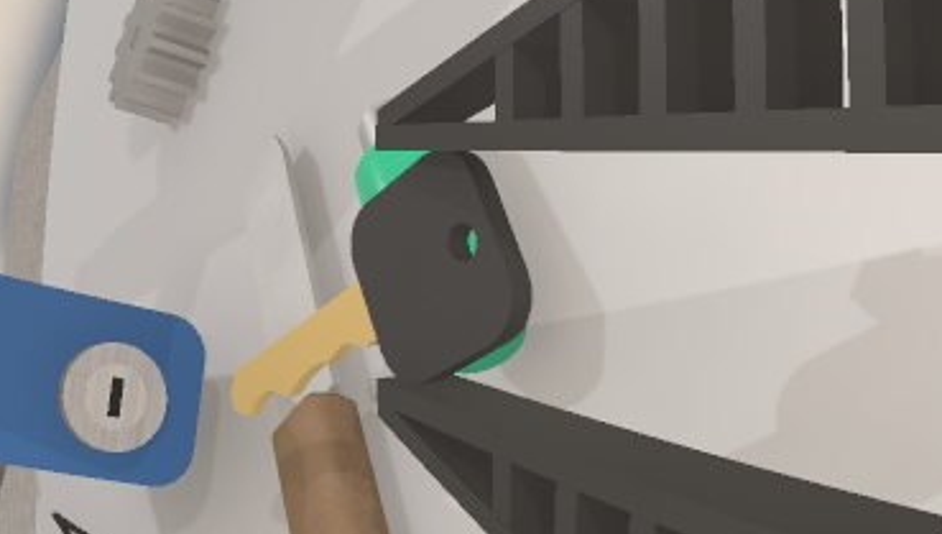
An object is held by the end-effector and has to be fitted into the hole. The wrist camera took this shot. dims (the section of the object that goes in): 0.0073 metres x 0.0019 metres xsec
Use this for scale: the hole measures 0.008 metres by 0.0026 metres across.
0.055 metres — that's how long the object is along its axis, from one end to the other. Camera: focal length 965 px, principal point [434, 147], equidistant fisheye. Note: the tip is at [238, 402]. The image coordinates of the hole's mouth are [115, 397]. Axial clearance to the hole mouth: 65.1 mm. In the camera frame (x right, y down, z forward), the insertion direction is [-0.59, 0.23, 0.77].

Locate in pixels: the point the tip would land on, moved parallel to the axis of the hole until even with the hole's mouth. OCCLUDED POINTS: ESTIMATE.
[101, 401]
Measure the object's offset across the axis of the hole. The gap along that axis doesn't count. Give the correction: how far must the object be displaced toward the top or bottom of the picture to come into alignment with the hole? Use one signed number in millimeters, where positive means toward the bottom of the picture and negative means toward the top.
-0.9 mm
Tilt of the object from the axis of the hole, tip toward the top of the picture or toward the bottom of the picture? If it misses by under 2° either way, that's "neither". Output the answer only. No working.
down
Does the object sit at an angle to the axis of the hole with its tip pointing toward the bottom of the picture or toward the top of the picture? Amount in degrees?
18° down
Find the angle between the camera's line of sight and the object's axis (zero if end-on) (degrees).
33
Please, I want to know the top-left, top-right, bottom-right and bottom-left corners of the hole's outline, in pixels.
[112, 376], [124, 378], [119, 417], [107, 415]
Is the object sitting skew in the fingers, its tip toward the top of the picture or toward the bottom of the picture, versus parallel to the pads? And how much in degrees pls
30° down
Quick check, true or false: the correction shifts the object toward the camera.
False
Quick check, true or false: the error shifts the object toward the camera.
True
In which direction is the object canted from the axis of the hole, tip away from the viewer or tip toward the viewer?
toward
